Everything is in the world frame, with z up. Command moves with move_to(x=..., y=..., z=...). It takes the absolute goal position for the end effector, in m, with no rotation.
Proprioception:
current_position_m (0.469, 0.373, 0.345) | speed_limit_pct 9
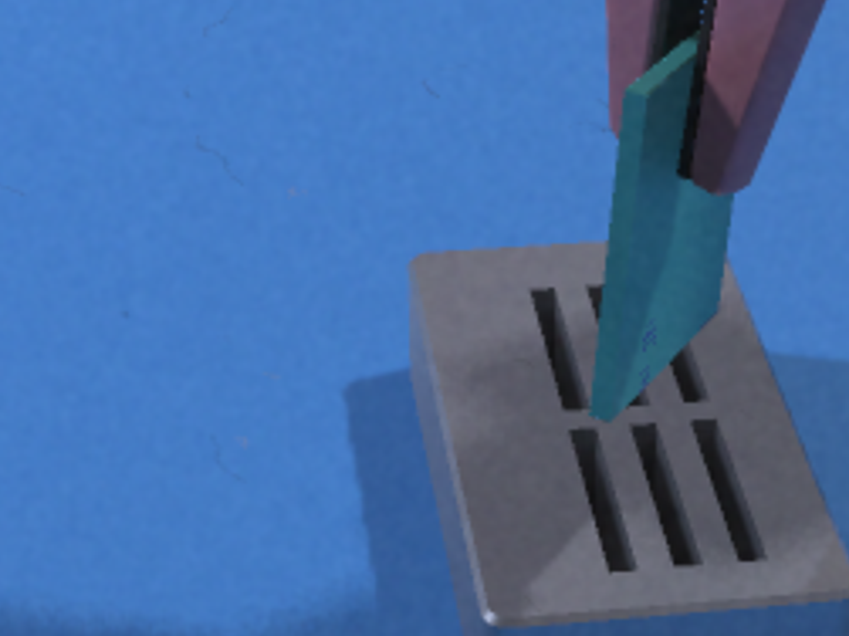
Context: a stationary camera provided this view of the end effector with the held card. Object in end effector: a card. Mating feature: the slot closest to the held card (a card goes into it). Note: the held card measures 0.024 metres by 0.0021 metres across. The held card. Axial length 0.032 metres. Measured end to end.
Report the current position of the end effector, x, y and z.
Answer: (0.469, 0.373, 0.345)
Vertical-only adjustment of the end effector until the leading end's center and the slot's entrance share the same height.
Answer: move_to(x=0.469, y=0.373, z=0.330)
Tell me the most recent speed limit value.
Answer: 9%
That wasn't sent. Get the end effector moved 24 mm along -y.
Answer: move_to(x=0.469, y=0.349, z=0.345)
